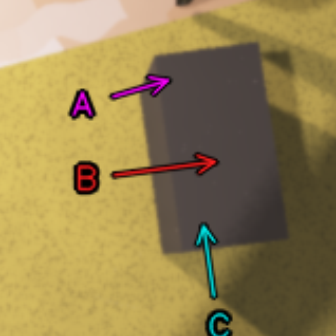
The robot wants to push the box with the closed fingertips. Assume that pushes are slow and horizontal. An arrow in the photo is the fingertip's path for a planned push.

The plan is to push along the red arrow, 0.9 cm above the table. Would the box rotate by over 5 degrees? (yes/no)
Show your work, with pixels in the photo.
The push goes from (114, 175) to (214, 161).
In the photo, it goes mostly right.
The center of mass is at (206, 157). Projected to the push's height, it's at (196, 164).
The push's line passes through the center of mass.
Pushing right, through the center of mass, slides it with almost no turn.
Answer: no
